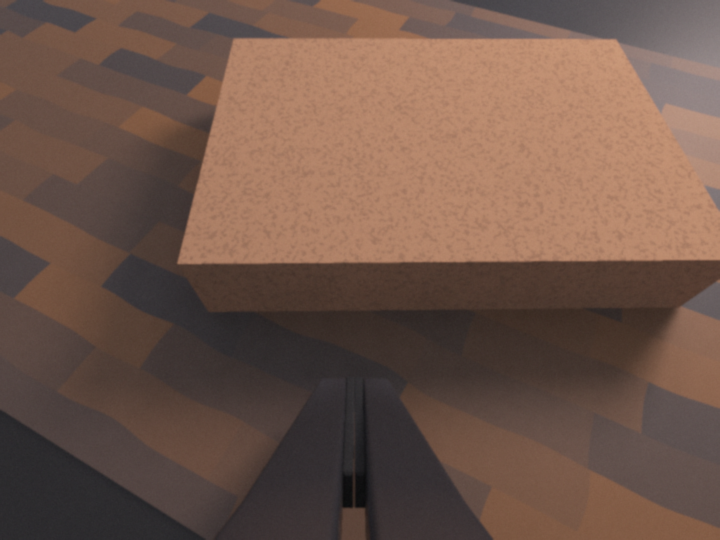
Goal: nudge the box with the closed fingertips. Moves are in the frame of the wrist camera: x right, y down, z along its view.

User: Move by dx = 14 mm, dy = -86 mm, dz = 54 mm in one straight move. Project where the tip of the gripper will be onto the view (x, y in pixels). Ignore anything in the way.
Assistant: (390, 134)

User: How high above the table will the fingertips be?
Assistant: 9 mm

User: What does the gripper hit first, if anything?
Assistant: The box

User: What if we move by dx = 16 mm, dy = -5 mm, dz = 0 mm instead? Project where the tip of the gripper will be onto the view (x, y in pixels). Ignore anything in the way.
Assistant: (414, 370)

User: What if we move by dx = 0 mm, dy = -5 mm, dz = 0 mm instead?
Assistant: (354, 372)

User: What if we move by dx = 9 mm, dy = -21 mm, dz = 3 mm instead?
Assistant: (385, 308)
